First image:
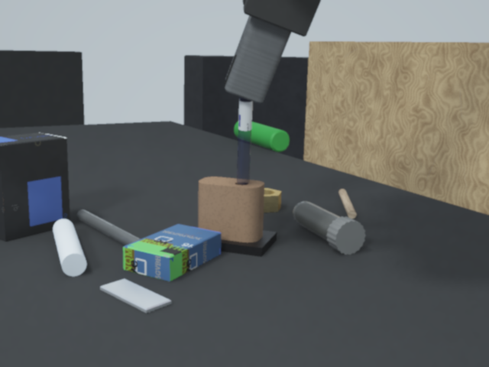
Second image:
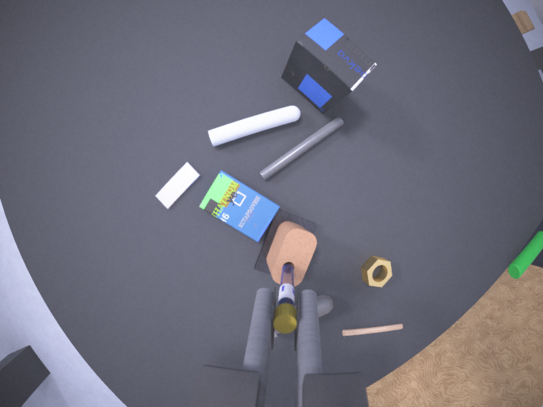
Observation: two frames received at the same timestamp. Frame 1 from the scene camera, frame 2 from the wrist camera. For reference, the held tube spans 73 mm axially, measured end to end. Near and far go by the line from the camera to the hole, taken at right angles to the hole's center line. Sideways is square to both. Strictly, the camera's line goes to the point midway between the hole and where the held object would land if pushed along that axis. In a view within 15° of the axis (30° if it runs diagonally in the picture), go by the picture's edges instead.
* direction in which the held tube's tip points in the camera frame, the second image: [0.08, -0.07, 0.99]
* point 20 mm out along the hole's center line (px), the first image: (242, 152)
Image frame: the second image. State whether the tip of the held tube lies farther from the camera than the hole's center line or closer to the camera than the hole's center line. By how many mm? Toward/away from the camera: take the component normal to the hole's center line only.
0.4 mm farther
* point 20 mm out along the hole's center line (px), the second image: (294, 277)
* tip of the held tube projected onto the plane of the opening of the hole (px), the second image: (287, 268)
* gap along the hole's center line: 0.9 mm
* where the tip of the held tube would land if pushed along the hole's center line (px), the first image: (242, 183)
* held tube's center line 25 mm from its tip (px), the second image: (287, 282)
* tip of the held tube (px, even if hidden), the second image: (287, 269)
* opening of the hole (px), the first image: (241, 183)
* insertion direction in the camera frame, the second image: [-0.12, -0.07, 0.99]
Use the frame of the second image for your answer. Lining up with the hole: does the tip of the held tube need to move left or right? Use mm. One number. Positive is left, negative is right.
-1.0
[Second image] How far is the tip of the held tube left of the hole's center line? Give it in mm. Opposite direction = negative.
1.0
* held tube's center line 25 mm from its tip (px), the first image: (244, 145)
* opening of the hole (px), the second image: (288, 267)
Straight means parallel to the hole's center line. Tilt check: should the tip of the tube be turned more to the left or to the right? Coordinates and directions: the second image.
left
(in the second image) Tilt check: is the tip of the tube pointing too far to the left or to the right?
right
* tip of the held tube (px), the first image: (242, 182)
